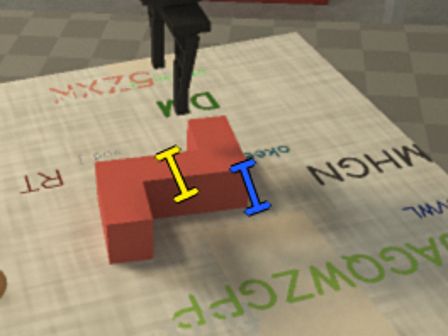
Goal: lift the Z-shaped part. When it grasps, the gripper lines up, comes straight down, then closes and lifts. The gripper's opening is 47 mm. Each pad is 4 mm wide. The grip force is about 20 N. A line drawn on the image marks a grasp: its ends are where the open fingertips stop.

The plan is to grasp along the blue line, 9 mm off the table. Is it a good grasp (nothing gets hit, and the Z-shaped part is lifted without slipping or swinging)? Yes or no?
No
